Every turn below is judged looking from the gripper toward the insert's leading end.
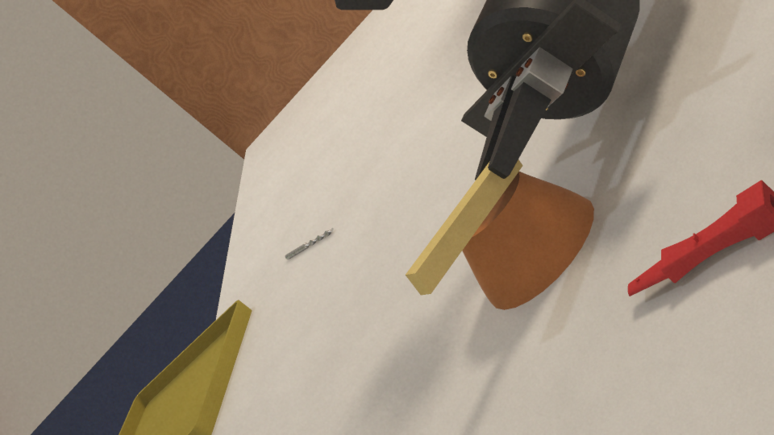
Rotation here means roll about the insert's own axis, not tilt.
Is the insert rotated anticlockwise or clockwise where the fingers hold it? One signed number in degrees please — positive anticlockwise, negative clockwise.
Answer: 21

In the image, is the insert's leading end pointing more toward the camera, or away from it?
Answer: Toward
